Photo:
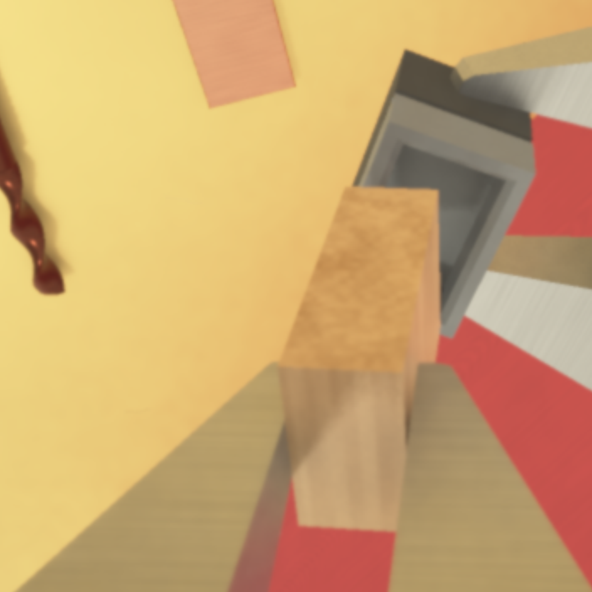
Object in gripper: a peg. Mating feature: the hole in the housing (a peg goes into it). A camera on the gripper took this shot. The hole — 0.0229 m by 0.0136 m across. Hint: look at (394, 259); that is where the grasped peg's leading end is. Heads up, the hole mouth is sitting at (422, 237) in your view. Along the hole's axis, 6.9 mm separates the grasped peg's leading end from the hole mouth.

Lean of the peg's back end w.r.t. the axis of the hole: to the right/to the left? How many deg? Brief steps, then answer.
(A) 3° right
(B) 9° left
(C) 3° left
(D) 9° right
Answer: Tip at (394, 259)
30 mm back along its center line: (348, 447)
If it were straight, that would be at (363, 451)
The difference has a component of 15.3 px to the left
At about 10.94 px/mm, that's 15.3 / 10.94 = 1.4 mm
Its back end leans asin(1.4 / 30) = 3° that way, so its tip points to the right
Final answer: C
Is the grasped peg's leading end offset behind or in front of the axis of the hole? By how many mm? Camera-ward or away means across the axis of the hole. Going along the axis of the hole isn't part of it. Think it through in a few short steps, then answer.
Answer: Tip at (394, 259), hole at (422, 237)
Gap along the axis ≈ 6.9 mm
Pushed straight in, it lands at (399, 228)
Its miss has a component of 6.7 px toward the viewer
Scale that way ≈ 6.46 px/mm
Offset = 6.7 / 6.46 = 1.0 mm
Final answer: in front, 1.0 mm
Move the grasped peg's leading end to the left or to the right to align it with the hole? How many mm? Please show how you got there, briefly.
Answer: Tip at (394, 259), hole at (422, 237)
Gap along the axis ≈ 6.9 mm
Pushed straight in, it lands at (399, 228)
Its miss has a component of 24.0 px to the left
Scale that way ≈ 7.82 px/mm
Offset = 24.0 / 7.82 = 3.1 mm
Final answer: right, 3.1 mm
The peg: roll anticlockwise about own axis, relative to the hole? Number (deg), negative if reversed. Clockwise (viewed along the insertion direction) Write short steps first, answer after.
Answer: Across its tip, its midline runs from (350, 258) to (439, 261)
Matched to the hole, that would run from (352, 244) to (436, 275)
So it's rolled about 22° anticlockwise
Final answer: 22
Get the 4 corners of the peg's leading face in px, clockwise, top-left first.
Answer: (345, 186), (437, 189), (440, 327), (355, 323)
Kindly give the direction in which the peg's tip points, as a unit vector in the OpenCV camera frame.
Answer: [0.08, -0.49, 0.87]
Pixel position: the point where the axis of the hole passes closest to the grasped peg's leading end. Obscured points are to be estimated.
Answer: (418, 270)
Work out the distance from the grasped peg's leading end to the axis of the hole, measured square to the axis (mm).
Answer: 3.2 mm
